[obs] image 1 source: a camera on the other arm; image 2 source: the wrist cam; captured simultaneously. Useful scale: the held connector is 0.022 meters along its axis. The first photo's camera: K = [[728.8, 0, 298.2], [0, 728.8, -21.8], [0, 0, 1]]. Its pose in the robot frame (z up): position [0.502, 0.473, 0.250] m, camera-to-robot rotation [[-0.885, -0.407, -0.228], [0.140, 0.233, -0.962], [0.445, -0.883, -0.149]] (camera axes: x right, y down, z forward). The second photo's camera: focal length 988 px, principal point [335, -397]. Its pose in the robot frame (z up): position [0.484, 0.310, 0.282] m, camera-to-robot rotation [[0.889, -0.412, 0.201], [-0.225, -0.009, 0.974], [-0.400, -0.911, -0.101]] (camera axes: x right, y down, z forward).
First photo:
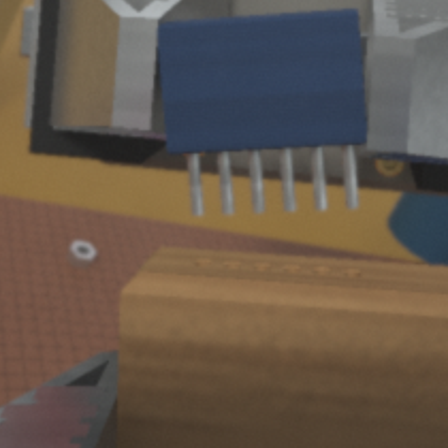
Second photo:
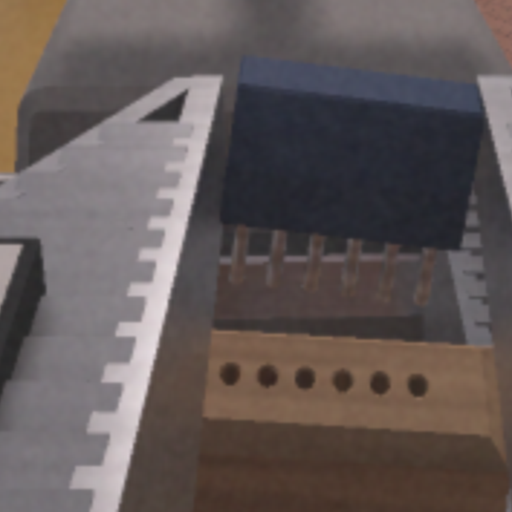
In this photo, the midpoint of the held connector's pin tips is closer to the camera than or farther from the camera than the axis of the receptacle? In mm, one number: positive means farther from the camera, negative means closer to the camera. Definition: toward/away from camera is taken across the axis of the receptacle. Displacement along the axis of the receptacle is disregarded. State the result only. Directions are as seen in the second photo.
2.7

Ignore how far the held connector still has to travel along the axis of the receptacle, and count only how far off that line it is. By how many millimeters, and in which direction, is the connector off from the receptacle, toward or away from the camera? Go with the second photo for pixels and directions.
2.7 mm away from the camera

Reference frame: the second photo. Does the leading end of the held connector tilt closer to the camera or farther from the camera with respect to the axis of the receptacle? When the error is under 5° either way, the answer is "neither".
neither

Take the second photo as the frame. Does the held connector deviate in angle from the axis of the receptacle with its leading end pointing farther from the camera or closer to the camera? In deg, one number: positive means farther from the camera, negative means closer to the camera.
-3

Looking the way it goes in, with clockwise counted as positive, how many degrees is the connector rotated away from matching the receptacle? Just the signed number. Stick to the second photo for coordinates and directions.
-2

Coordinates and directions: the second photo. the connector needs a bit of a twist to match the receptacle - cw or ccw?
cw
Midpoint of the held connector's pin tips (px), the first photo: [274, 210]
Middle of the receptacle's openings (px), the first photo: [276, 267]
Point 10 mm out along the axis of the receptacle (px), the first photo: [279, 181]
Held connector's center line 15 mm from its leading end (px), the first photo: [263, 77]
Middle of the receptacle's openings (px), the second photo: [323, 379]
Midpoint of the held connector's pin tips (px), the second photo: [328, 288]
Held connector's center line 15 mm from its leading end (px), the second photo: [350, 149]
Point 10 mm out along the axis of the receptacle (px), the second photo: [327, 293]
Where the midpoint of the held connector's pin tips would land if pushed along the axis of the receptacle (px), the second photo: [326, 351]
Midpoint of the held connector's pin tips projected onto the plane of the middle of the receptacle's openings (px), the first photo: [272, 277]

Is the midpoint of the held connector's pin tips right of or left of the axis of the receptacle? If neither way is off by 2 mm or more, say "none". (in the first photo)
none

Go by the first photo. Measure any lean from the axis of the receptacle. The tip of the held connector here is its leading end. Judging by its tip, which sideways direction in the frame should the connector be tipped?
Left
